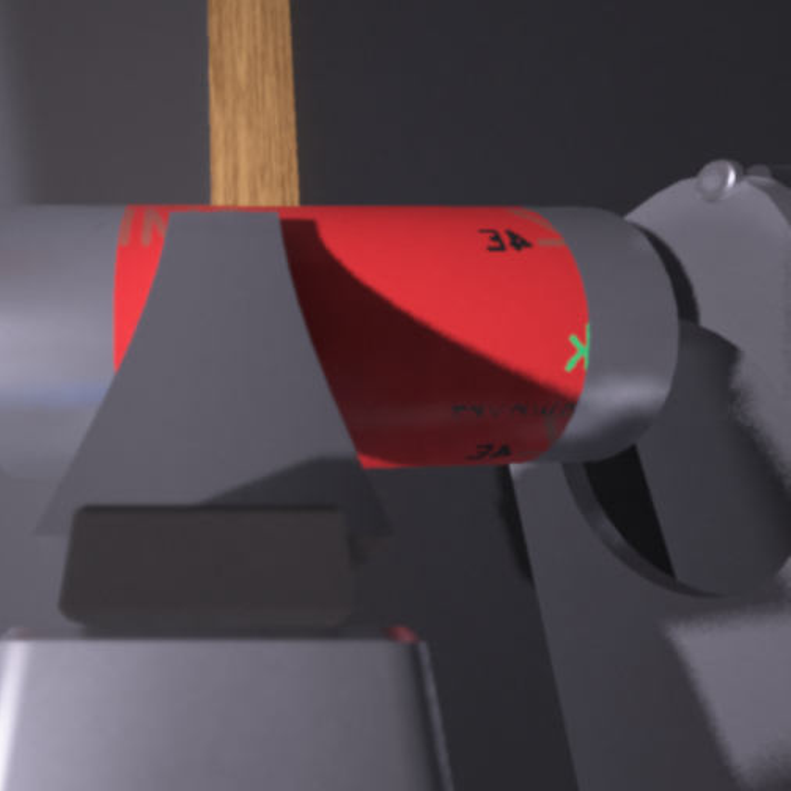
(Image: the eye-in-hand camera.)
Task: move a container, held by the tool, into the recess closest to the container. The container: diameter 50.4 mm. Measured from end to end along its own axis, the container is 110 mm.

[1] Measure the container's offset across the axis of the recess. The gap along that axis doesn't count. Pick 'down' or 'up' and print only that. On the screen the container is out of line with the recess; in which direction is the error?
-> up

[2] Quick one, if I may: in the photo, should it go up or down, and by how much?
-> Down, 22.9 mm

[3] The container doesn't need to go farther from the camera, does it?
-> No, it doesn't.

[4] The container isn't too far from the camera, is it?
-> Yes, it is.
